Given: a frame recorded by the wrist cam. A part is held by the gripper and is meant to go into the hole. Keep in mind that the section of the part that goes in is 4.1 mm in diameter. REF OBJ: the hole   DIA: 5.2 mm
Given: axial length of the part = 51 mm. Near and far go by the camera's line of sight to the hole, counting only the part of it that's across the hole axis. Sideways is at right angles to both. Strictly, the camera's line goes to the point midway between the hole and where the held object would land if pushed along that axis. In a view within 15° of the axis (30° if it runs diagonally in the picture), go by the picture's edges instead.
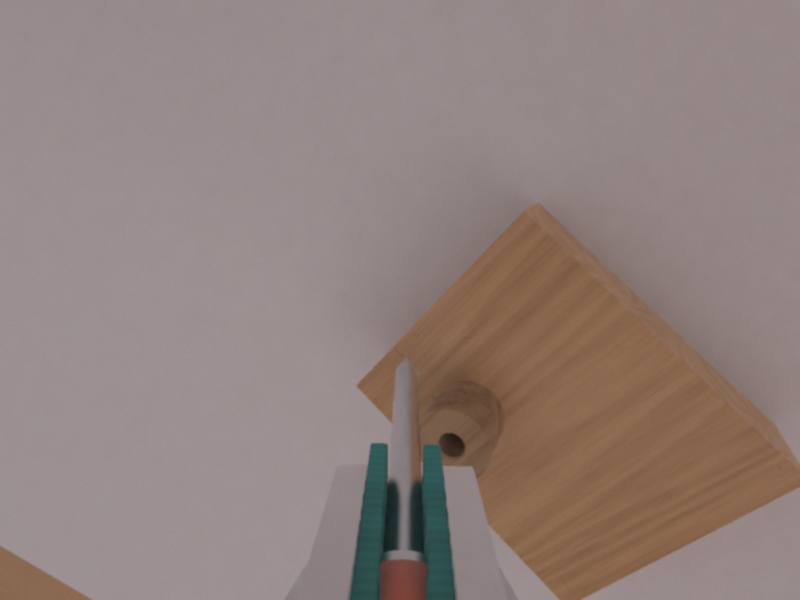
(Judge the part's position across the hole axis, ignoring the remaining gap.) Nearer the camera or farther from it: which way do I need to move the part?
Farther from it.
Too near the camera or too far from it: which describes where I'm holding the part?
Too near the camera.
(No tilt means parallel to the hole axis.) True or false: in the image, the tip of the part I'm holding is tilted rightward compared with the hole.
False
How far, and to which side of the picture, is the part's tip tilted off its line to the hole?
19° to the left
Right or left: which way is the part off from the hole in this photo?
It's off to the left.
